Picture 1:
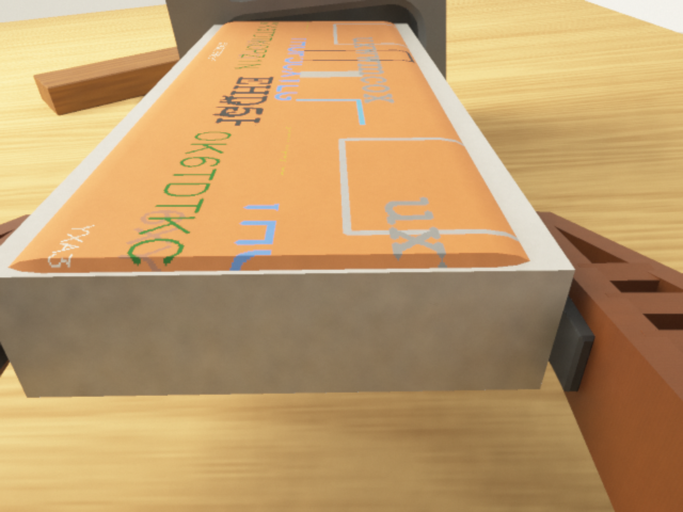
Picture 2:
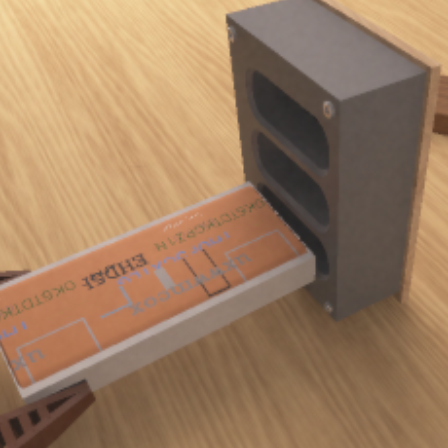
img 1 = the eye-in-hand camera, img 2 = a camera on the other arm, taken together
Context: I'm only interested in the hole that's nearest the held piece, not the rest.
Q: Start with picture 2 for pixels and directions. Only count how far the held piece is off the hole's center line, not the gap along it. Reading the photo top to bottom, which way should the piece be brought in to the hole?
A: Toward the bottom
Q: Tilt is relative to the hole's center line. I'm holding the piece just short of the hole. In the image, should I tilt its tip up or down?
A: Down
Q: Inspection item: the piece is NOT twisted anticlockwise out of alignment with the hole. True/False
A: True
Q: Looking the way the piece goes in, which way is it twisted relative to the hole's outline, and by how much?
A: Clockwise, 5.9°
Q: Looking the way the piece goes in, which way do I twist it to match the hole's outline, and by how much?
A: Counterclockwise, 5.9°
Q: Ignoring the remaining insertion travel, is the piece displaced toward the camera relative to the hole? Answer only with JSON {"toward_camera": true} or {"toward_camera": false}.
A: {"toward_camera": false}
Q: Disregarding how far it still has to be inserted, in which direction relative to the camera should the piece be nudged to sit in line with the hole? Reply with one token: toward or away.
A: toward
